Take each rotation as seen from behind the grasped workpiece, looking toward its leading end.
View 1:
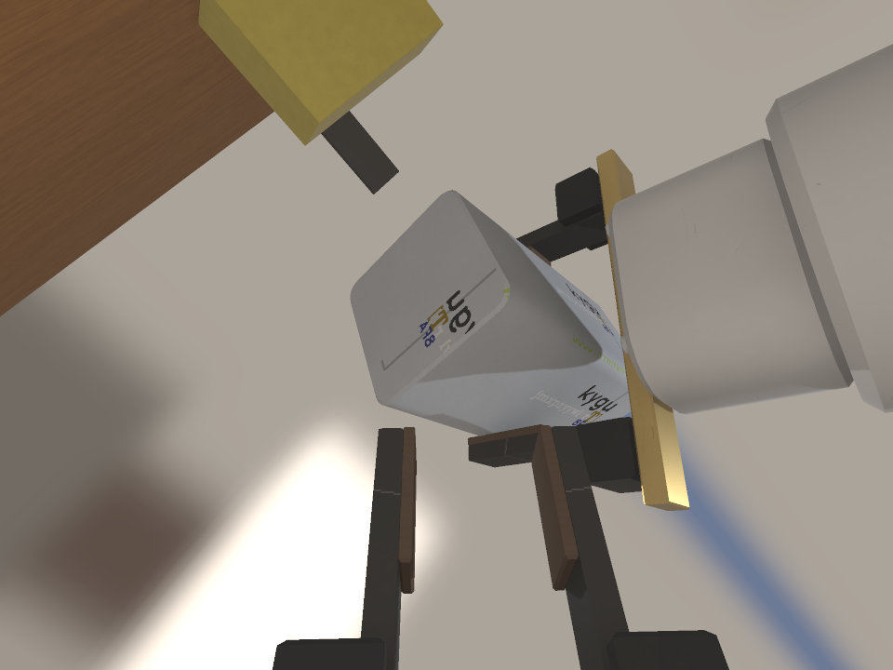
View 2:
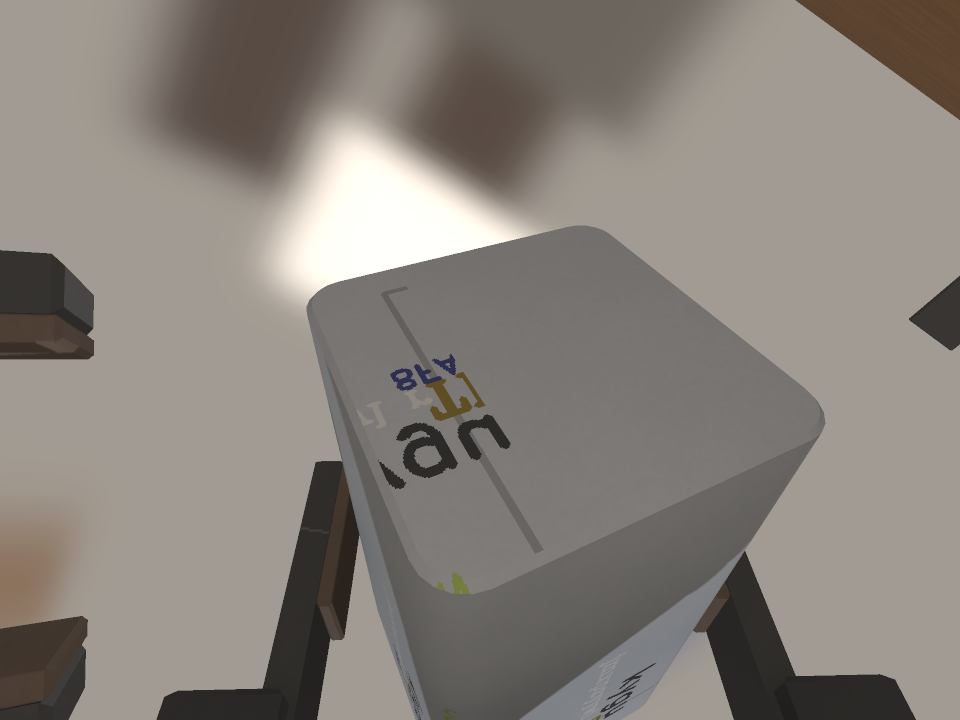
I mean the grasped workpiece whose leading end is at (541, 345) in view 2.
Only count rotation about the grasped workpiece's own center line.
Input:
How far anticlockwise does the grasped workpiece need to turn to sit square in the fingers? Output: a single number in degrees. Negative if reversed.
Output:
24
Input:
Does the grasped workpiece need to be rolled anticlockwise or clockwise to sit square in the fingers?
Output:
Anticlockwise
